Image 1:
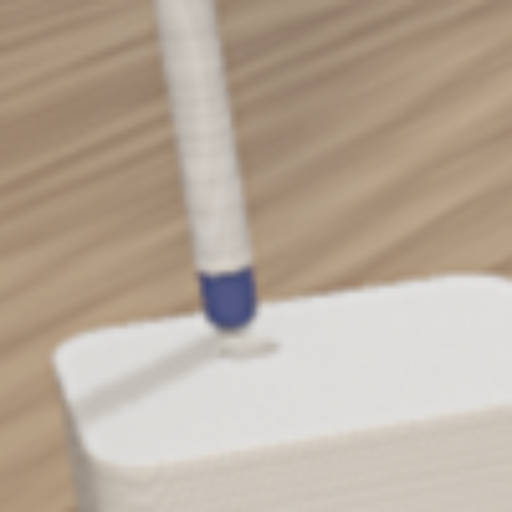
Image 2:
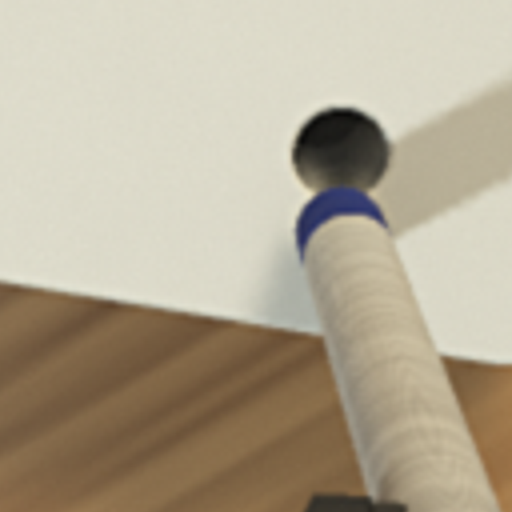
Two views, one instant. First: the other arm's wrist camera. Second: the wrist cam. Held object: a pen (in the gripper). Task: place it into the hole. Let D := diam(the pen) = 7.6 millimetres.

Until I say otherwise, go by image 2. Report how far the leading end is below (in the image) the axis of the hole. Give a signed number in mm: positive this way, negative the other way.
5.7

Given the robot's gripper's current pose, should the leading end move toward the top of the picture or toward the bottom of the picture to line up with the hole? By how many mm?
5.7 mm up

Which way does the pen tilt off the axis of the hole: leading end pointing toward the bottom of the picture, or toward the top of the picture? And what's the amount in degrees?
4° up

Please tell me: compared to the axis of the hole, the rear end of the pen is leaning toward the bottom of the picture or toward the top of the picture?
Down

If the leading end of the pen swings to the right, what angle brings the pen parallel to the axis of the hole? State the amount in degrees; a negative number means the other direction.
1

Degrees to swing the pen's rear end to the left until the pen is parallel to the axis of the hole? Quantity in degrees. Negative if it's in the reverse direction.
1

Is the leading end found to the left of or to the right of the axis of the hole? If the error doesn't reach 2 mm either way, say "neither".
neither
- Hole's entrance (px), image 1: (247, 347)
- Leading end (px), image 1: (233, 323)
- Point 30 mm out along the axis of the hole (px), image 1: (223, 136)
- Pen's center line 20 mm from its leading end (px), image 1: (211, 184)
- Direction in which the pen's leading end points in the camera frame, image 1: [0.07, 0.92, 0.38]
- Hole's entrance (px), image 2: (341, 155)
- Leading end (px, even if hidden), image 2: (339, 226)
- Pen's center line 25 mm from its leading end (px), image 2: (374, 330)
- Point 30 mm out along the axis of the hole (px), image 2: (379, 247)
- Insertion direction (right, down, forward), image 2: [-0.02, -0.21, 0.98]
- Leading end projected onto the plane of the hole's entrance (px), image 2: (337, 221)
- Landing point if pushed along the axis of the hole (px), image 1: (234, 334)

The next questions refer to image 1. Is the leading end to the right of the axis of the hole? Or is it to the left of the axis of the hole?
Left
